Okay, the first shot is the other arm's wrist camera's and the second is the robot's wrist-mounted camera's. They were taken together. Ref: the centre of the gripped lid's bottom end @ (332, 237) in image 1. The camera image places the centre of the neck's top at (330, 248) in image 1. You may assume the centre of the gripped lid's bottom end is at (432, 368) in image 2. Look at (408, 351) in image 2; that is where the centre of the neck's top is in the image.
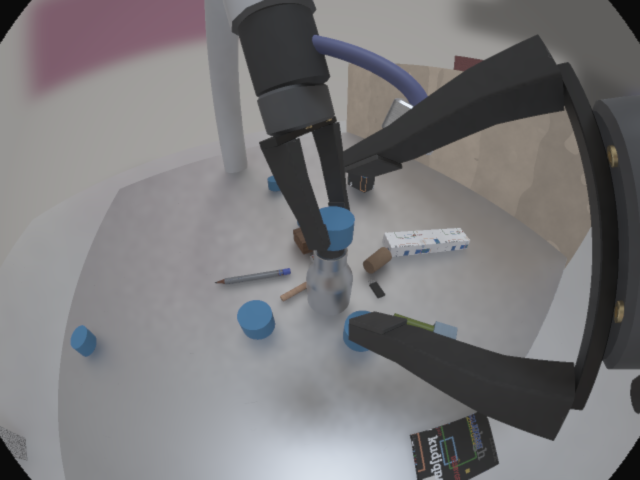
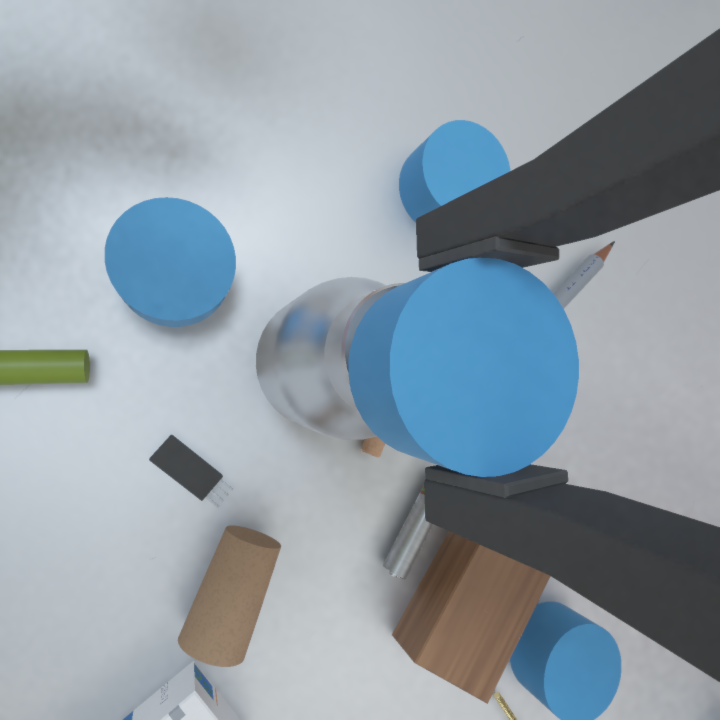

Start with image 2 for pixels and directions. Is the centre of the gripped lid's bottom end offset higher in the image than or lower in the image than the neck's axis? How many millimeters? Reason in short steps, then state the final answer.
Leading end at (432, 368), neck at (408, 351)
Gap along the axis ≈ 11.7 mm
Pushed straight on, it lands at (410, 369)
Its miss has a component of 17.5 px down in the image
Scale that way ≈ 4.07 px/mm
Offset = 17.5 / 4.07 = 4.3 mm
Answer: 4.3 mm lower
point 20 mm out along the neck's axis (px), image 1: (331, 233)
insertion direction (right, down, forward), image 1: [0.00, 0.77, 0.64]
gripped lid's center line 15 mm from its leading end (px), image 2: (467, 367)
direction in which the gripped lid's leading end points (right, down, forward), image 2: [-0.33, 0.04, 0.94]
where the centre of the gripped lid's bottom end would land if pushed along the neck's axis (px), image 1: (332, 246)
